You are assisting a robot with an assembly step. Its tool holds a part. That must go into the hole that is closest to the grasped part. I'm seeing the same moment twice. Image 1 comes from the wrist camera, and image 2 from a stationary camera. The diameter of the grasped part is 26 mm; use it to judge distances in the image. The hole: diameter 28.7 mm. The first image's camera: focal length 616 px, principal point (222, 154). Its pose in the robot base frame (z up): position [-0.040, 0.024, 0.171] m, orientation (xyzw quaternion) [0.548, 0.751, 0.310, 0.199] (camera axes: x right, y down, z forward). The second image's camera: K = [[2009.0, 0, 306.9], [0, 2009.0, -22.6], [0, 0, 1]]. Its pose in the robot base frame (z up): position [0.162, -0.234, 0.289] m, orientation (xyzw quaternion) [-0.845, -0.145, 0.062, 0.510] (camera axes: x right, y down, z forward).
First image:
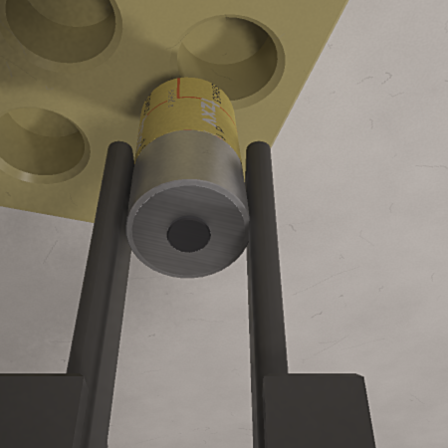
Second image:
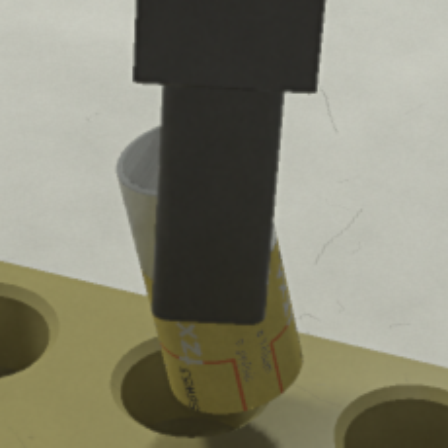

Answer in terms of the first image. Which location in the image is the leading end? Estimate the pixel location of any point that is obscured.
(187, 119)
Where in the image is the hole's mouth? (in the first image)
(227, 65)
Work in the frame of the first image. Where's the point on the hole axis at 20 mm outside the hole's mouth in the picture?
(231, 110)
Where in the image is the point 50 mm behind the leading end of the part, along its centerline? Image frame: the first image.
(188, 232)
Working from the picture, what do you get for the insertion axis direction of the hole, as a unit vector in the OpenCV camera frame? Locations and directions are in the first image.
[-0.04, -0.68, 0.73]
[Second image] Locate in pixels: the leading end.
(236, 370)
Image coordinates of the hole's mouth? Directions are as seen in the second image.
(192, 382)
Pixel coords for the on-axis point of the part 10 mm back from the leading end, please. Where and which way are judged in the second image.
(227, 328)
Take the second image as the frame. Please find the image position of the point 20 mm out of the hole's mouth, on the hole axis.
(193, 302)
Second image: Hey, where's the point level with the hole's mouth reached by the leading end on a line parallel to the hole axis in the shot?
(235, 422)
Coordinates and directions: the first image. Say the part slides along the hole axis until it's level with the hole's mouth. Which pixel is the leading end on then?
(187, 91)
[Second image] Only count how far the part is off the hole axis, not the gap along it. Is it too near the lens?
Yes
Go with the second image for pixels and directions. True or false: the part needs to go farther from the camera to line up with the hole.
True
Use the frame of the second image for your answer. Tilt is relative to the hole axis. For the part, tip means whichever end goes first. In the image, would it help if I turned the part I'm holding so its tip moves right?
No
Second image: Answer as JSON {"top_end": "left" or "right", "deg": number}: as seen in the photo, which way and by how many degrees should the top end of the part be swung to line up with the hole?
{"top_end": "right", "deg": 12}
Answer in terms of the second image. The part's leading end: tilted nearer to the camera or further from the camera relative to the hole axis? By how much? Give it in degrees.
nearer, 1°
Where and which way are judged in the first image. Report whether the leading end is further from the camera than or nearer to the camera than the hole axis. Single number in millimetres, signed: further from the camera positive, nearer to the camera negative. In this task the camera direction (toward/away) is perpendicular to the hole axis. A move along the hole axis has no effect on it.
9
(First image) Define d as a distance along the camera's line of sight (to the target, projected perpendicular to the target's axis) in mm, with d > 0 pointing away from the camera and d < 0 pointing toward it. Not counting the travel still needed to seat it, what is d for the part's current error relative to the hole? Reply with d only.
9
